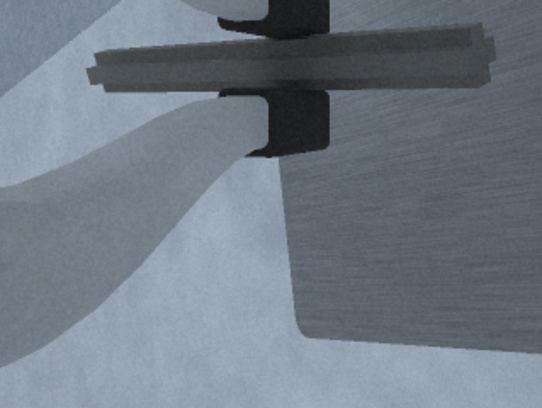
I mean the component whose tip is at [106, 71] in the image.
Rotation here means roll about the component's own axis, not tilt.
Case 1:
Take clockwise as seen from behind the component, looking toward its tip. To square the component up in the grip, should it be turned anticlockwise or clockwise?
Clockwise
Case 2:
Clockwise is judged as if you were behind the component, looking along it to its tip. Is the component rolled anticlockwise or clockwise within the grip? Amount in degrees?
Anticlockwise, 17.3°
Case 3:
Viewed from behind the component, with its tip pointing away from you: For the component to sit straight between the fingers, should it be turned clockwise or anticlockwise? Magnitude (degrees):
Clockwise, 17.3°
